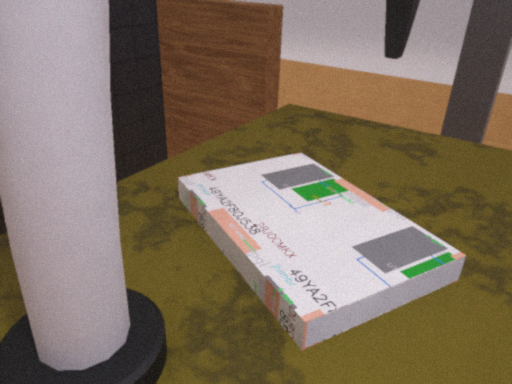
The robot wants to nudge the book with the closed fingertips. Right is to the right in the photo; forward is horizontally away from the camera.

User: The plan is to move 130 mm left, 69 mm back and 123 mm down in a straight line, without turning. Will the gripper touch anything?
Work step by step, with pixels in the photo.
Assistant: Path of the gripper's tip: [393, 57] to [250, 205]
Height above the table: 133 mm to 10 mm
After 171 mm, a finger hits the book at [259, 189].
Answer: Yes.
